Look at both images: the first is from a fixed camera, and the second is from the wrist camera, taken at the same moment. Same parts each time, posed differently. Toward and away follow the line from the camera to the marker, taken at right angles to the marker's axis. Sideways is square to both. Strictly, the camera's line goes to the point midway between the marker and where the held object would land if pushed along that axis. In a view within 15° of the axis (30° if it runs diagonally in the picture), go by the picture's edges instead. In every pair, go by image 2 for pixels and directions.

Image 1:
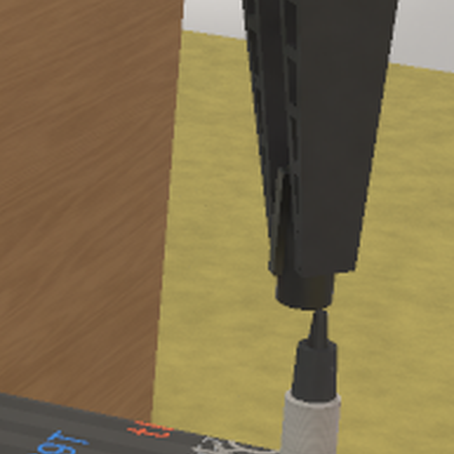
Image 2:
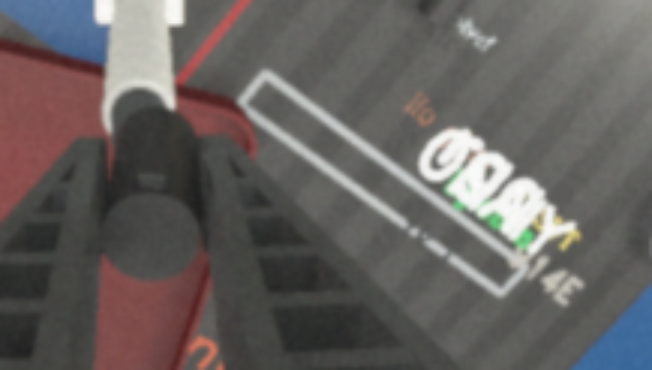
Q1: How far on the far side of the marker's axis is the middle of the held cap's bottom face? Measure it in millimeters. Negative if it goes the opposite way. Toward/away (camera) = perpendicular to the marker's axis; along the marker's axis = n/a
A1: -3.8

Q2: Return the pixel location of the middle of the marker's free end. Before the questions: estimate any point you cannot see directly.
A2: (139, 158)

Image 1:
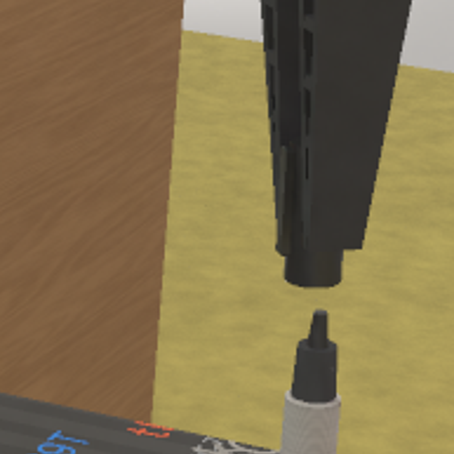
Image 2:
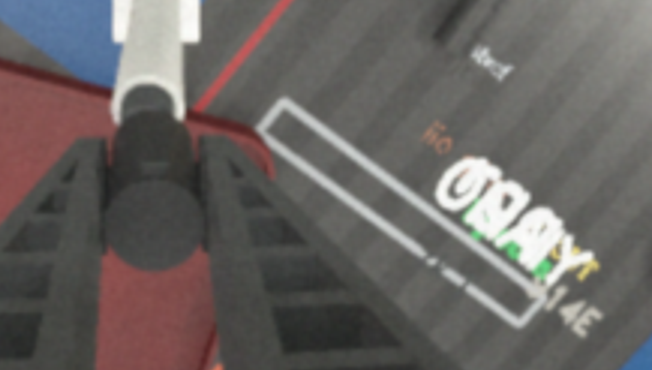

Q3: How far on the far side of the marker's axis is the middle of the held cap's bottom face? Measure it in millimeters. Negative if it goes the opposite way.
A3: -2.6

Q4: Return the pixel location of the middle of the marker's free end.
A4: (145, 146)

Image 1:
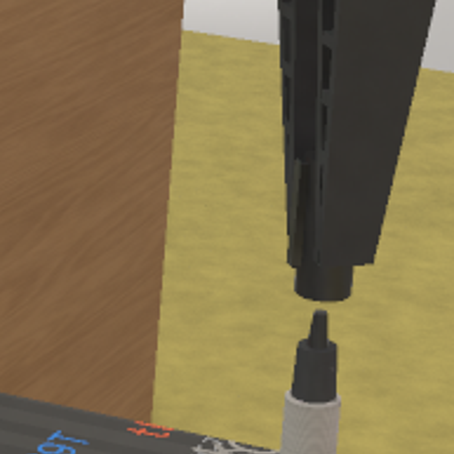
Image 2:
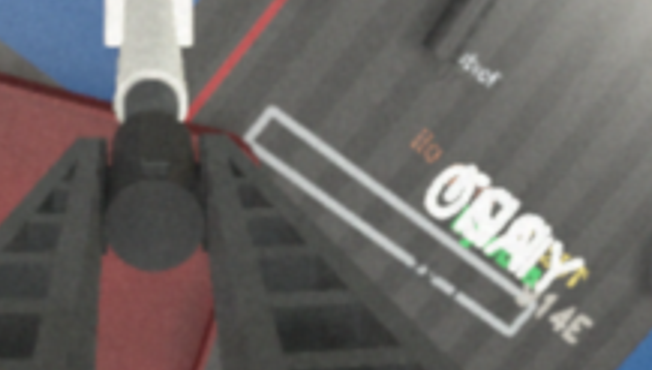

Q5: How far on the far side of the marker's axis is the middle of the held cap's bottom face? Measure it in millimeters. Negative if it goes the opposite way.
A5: 0.0

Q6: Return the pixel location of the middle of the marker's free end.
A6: (152, 139)

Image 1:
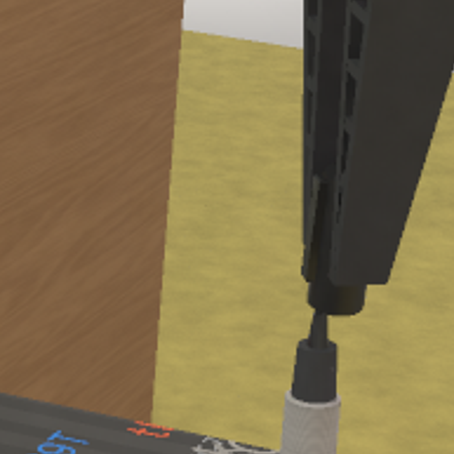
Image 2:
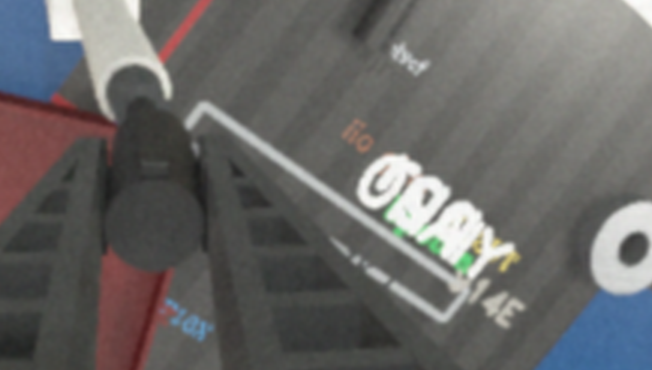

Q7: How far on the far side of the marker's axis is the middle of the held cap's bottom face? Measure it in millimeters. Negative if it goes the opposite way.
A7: 4.0

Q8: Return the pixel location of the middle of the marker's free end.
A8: (147, 124)

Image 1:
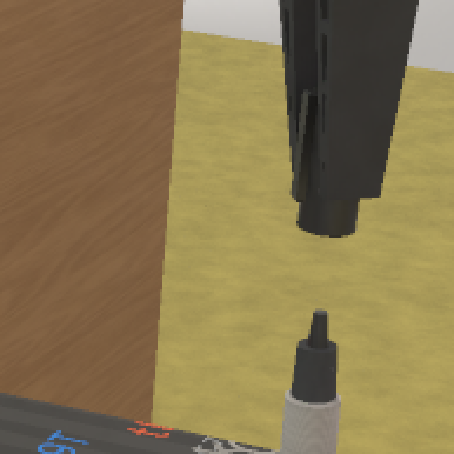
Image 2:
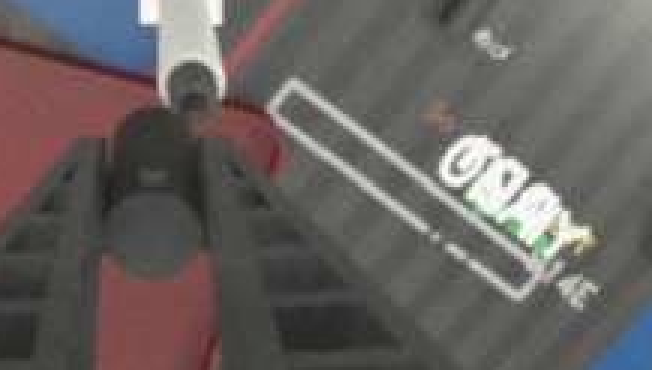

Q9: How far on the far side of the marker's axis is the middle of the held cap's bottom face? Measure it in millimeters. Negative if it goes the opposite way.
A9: -4.2

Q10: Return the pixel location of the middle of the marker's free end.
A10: (195, 118)
